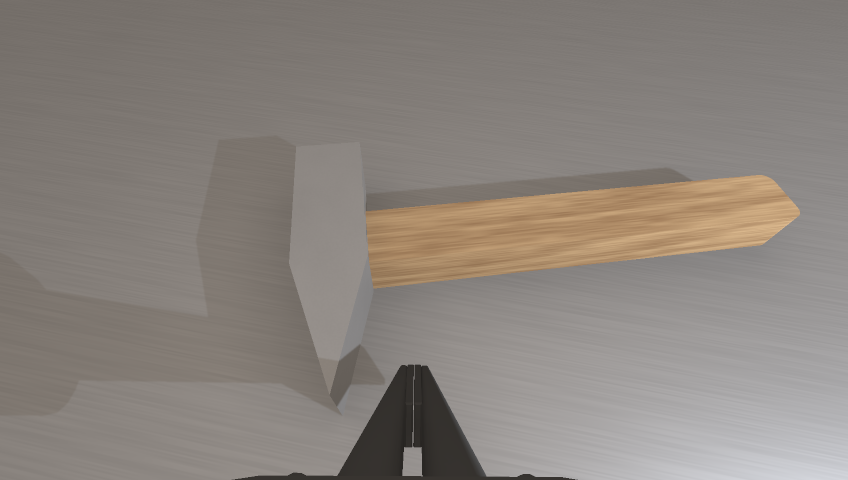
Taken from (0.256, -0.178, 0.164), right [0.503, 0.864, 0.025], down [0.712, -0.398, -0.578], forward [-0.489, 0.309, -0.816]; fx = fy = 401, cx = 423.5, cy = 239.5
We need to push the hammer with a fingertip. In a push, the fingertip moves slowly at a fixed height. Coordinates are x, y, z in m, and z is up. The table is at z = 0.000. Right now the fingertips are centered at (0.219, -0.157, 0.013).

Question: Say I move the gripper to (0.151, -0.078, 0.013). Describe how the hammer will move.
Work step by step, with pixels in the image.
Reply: The push goes from (413, 381) to (482, 186).
In the image, it goes mostly up.
The center of mass is at (360, 240).
The push's line passes right of the center of mass.
Pushing up, right of the center of mass, turns it counterclockwise.
Answer: It slides, and turns counterclockwise by about 35° (seen from above).

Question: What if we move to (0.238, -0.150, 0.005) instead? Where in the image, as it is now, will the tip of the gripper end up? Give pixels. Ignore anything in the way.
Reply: (455, 424)
